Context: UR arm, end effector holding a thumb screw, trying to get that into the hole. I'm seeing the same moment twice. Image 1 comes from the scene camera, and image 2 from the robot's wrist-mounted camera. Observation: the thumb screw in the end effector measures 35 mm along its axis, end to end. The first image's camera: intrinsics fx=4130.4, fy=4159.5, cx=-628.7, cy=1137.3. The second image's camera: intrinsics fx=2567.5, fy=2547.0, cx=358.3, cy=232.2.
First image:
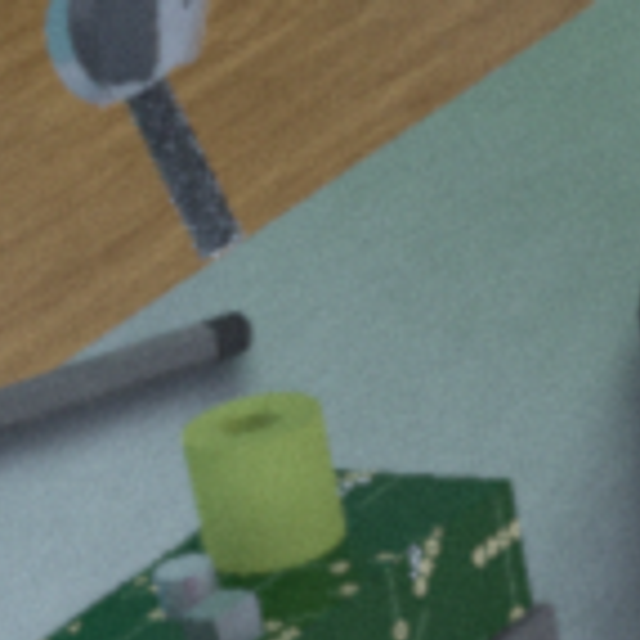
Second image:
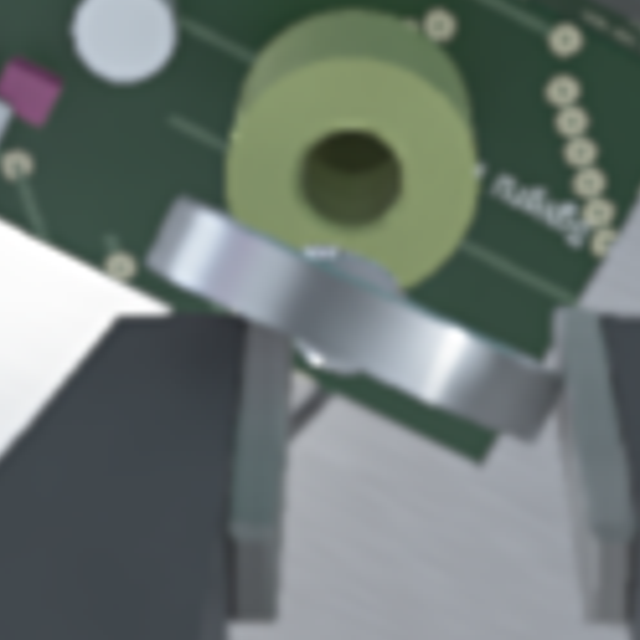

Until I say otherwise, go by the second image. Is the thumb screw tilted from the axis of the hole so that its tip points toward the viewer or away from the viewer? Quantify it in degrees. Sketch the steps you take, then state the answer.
Tip at (321, 296)
30 mm back along its center line: (361, 322)
If it were straight, that would be at (307, 490)
The difference has a component of 161.7 px toward the viewer
At about 20.17 px/mm, that's 161.7 / 20.17 = 8.0 mm
Its tail end leans asin(8.0 / 30) = 15° that way, so its tip points away from the viewer
So: away, 15 degrees
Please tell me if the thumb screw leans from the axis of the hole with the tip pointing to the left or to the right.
left
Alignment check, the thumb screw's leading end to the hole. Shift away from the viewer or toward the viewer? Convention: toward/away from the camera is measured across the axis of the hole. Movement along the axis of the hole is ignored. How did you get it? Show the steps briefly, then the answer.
The second image: tip at (321, 296), hole at (351, 180)
The first image: tip at (222, 247), hole at (250, 420)
Let g be the gap along the axis, d the offset away from the second image's camera, and s the offset to the right in the second image
s ≈ -1.4 mm
In the second image it looks 6.8 mm out along the axis: 0.26 g + 0.97 d + 0.02 s = 6.8
In the first image it looks 19.8 mm out along the axis: 0.94 g - 0.09 d + 0.33 s = 19.8
Solving: g = 21.7 mm, d = 1.2 mm
So: toward
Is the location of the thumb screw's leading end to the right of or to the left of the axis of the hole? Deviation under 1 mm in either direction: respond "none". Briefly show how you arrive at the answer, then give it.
Tip at (321, 296), hole at (351, 180)
Gap along the axis ≈ 21.6 mm
Pushed straight in, it lands at (329, 197)
Its miss has a component of 21.5 px to the left
Scale that way ≈ 15.21 px/mm
Offset = 21.5 / 15.21 = 1.4 mm
So: left
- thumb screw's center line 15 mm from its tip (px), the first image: (165, 130)
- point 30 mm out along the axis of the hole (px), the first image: (199, 175)
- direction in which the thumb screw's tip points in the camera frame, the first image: [0.49, 0.84, 0.24]
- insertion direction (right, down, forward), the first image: [0.29, 0.85, 0.44]
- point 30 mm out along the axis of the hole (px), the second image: (345, 321)
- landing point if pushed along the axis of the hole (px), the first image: (258, 423)
